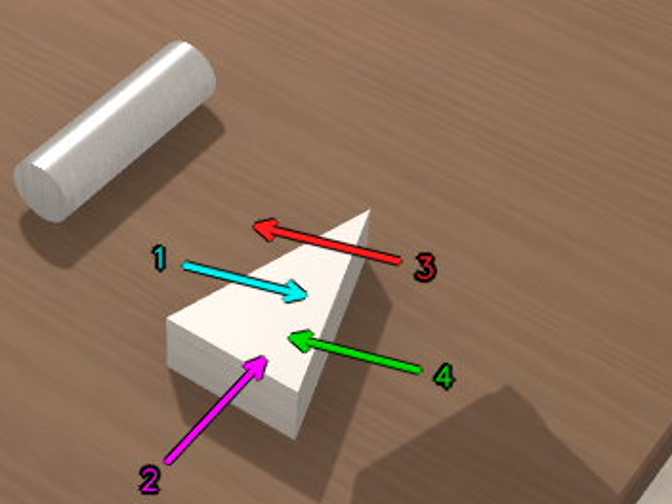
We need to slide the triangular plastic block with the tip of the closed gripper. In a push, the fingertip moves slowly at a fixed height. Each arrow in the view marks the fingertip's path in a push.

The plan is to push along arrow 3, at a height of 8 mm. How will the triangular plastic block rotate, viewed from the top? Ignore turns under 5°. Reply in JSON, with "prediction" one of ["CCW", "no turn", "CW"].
{"prediction": "CCW"}
